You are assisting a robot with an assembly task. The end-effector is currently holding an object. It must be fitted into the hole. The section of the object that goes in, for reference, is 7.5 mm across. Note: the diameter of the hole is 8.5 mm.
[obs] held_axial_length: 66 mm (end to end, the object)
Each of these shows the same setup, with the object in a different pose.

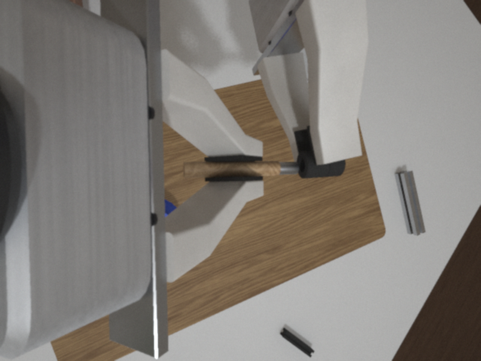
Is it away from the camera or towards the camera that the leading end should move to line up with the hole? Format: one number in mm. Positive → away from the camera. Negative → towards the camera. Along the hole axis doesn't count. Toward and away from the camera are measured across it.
-1.9
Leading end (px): (296, 168)
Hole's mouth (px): (301, 165)
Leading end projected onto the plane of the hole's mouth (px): (300, 167)
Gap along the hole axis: 2.7 mm

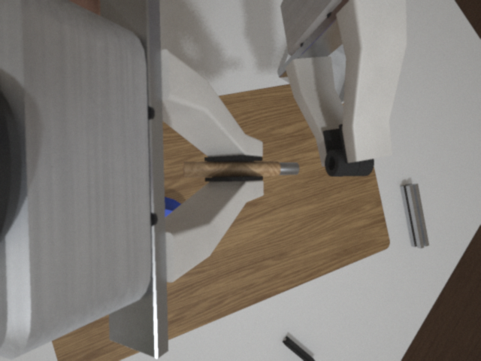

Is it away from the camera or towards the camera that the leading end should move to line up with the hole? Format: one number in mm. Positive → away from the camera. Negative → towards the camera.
-2.7
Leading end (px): (296, 168)
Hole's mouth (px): (331, 163)
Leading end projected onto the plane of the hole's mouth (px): (328, 168)
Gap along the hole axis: 21.1 mm

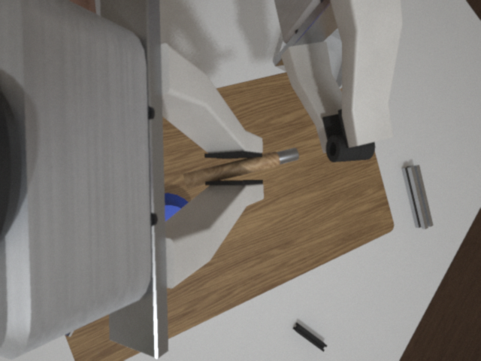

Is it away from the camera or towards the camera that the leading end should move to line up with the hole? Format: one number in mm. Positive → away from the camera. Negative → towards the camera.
0.1
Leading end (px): (296, 153)
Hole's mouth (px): (332, 149)
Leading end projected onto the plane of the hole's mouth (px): (332, 151)
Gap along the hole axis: 23.5 mm

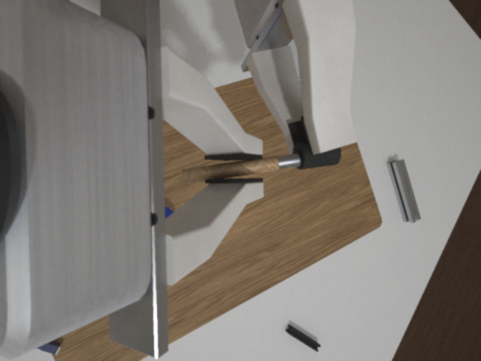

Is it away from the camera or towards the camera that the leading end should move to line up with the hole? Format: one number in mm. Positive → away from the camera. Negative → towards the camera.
5.6
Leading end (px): (298, 159)
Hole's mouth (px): (298, 156)
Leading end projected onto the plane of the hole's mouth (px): (302, 159)
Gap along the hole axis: 2.7 mm

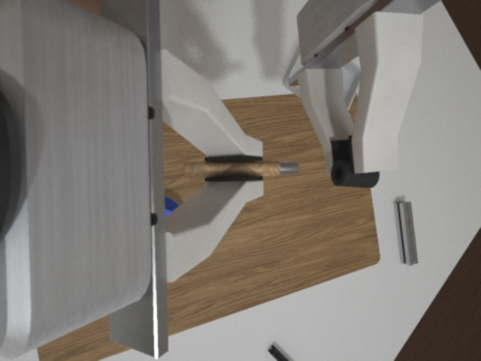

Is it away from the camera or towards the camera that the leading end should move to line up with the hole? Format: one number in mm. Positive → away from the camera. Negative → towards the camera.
-2.6
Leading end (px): (296, 168)
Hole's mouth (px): (337, 172)
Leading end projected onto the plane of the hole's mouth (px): (335, 171)
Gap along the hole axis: 26.4 mm

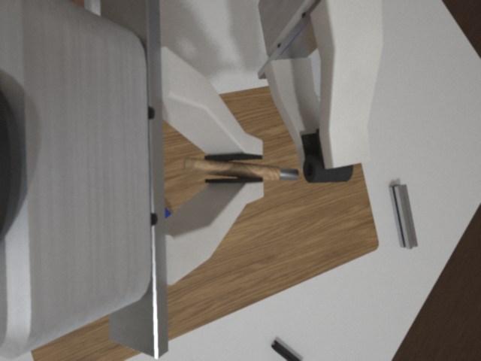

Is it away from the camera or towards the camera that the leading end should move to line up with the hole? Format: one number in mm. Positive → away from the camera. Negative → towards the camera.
-6.8
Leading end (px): (296, 175)
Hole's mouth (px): (309, 169)
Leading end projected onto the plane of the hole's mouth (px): (303, 174)
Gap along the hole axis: 4.9 mm
